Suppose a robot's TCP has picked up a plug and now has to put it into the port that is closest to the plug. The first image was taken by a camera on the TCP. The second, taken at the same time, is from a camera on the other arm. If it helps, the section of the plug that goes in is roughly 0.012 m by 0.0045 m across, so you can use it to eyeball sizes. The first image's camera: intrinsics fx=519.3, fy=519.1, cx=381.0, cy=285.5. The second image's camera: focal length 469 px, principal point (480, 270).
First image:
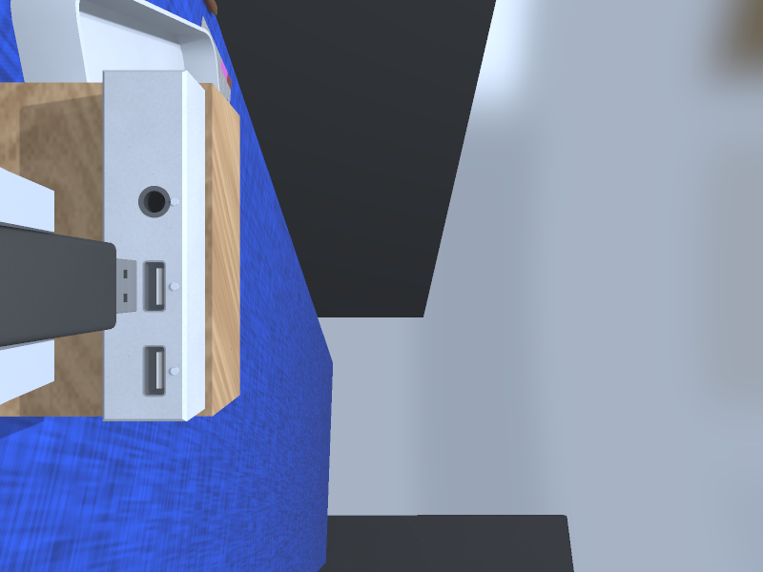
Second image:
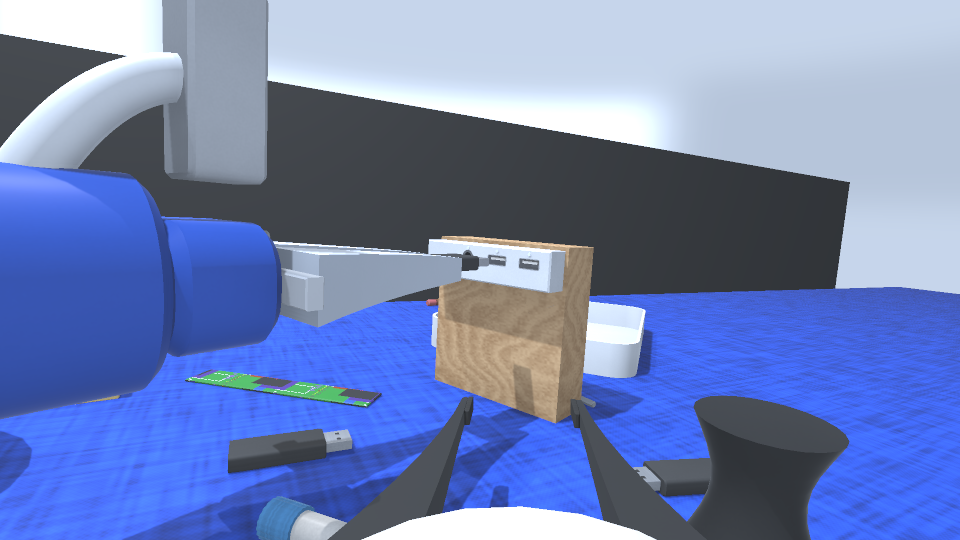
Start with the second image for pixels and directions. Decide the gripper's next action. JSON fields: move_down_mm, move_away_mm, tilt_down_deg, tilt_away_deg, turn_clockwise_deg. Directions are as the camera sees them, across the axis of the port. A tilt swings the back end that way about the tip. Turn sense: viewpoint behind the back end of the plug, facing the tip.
{"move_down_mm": 0.0, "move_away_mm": -0.1, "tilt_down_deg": 0, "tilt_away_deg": 0, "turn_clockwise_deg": 0}
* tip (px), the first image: (127, 285)
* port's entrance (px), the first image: (154, 286)
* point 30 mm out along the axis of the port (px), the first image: (90, 286)
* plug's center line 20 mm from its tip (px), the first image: (78, 285)
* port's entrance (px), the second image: (496, 260)
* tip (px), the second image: (480, 261)
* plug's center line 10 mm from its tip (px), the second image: (468, 261)
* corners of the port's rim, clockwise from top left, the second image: (488, 254), (505, 256), (505, 266), (487, 263)
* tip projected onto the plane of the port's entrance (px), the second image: (496, 260)
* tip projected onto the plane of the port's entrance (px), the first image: (154, 285)
